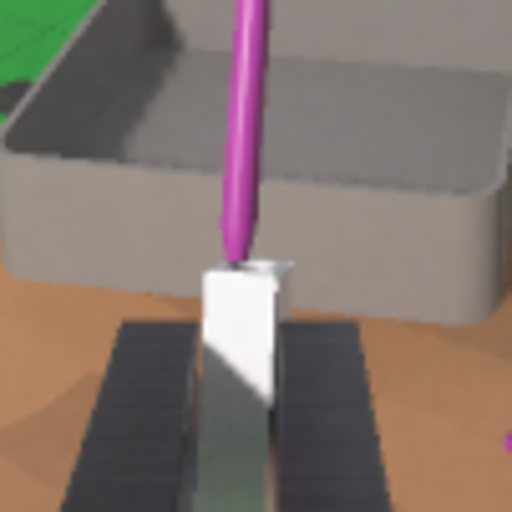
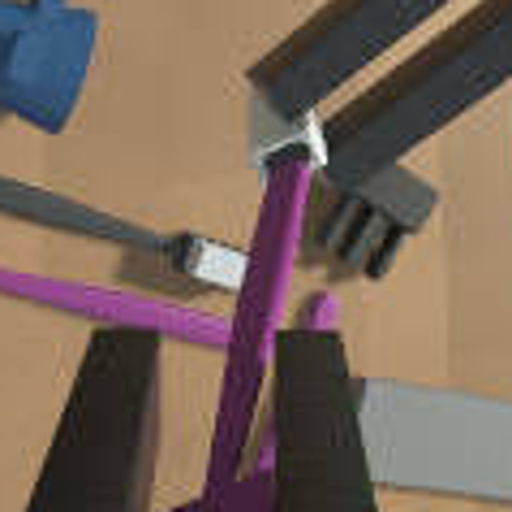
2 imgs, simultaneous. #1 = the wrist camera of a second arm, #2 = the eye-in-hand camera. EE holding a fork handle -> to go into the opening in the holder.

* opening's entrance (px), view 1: (250, 265)
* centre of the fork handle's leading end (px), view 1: (236, 260)
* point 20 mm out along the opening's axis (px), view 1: (258, 94)
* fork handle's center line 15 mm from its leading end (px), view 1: (245, 132)
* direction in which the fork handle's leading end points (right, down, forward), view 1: [-0.06, 0.99, -0.13]
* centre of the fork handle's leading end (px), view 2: (290, 168)
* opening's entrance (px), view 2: (286, 159)
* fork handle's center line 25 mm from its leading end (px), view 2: (277, 228)
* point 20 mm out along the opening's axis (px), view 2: (289, 200)
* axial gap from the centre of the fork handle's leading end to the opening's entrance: 0.5 mm
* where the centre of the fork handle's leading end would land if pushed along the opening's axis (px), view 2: (290, 167)
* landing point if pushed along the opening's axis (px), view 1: (236, 264)

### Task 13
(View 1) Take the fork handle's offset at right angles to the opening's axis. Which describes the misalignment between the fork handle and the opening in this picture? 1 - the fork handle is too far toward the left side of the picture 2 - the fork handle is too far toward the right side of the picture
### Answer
1

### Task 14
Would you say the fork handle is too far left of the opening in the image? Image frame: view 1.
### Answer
Yes

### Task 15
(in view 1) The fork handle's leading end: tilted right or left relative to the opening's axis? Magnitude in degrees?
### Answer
1.3° left

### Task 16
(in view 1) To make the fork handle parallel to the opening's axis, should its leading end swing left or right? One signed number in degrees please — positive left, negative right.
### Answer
-1.3

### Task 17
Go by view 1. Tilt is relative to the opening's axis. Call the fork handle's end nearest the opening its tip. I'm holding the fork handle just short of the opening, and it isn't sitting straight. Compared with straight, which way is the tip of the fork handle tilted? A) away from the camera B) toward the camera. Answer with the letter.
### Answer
B

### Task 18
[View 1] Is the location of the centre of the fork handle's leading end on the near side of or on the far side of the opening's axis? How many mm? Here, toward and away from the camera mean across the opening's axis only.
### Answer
0.3 mm to the far side

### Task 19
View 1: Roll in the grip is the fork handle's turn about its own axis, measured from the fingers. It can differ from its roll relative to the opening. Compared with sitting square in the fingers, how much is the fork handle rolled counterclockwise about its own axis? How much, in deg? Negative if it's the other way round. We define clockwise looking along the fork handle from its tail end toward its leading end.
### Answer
30.5
